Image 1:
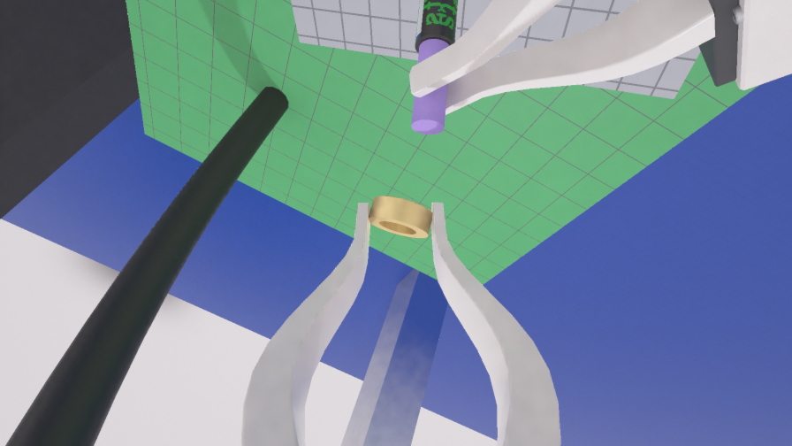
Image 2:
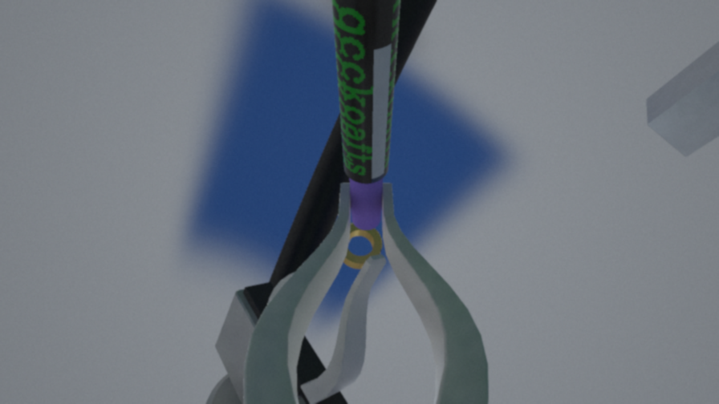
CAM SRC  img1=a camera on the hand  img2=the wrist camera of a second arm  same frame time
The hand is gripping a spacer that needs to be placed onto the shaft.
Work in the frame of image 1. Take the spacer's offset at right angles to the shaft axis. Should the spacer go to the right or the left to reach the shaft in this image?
The right
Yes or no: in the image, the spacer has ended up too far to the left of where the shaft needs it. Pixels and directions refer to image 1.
Yes
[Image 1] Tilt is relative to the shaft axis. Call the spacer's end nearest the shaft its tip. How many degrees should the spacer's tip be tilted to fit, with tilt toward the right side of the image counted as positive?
-10°
